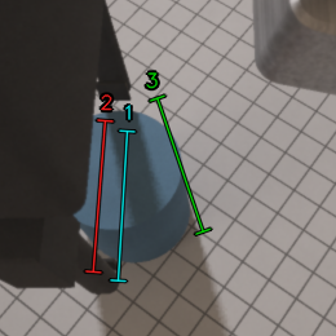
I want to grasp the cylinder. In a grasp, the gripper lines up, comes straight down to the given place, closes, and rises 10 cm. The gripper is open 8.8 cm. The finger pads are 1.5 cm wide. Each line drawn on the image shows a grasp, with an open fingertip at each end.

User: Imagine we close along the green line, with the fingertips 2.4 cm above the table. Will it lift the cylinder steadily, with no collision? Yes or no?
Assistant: No
